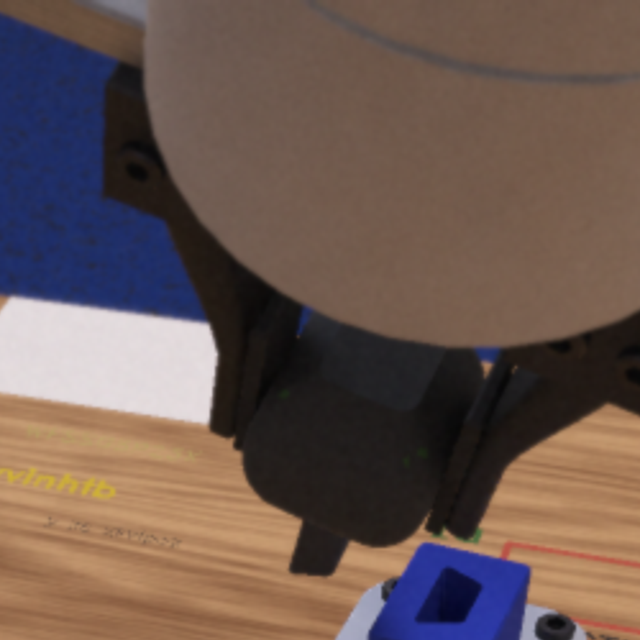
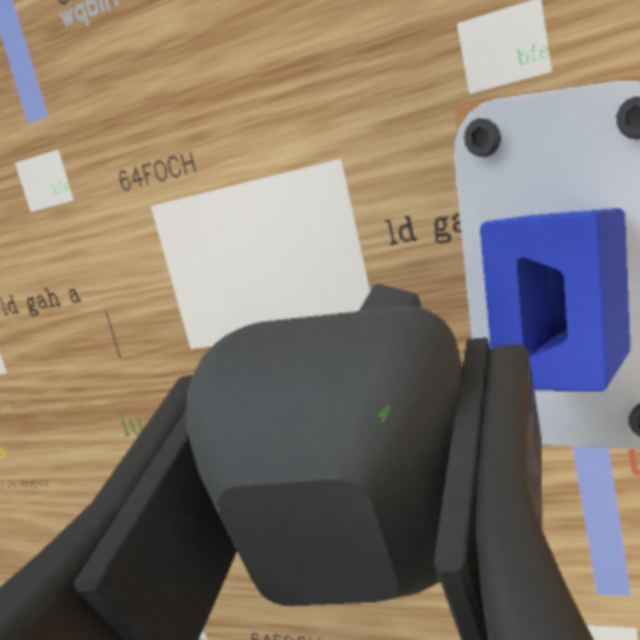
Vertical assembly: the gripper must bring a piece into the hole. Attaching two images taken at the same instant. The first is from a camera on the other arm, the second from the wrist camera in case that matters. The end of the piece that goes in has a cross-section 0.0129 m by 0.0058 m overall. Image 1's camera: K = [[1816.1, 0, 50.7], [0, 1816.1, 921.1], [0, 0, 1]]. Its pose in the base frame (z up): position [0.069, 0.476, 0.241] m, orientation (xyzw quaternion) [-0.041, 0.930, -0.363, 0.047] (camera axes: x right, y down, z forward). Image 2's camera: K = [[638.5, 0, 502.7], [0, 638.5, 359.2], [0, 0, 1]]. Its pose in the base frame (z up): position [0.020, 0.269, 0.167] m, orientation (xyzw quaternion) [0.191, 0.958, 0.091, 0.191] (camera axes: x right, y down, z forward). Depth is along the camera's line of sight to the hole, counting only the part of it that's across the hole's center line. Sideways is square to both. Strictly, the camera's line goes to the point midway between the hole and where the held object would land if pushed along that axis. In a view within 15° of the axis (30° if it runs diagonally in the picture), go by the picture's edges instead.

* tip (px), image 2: [404, 324]
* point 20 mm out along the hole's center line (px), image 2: [488, 341]
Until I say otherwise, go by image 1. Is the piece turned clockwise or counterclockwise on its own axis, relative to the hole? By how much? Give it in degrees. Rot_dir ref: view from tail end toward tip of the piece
0.0 degrees
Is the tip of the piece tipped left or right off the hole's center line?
left
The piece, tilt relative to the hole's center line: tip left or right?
left
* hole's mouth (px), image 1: [451, 598]
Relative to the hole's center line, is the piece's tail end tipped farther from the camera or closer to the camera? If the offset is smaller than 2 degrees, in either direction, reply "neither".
closer
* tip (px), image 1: [324, 546]
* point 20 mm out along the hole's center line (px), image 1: [467, 471]
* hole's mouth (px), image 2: [542, 307]
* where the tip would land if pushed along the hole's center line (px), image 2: [419, 317]
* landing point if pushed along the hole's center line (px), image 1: [322, 572]
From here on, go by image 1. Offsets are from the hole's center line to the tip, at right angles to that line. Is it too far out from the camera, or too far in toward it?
Too far out from the camera, 4.0 mm.
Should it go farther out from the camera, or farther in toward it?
Farther in toward the camera, 4.0 mm.
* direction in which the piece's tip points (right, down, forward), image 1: [-0.04, 0.37, 0.93]
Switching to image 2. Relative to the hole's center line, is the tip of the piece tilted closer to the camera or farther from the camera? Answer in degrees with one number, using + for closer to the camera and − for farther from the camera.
-7.1
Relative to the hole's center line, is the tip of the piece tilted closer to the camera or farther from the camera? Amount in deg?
7.1 degrees farther
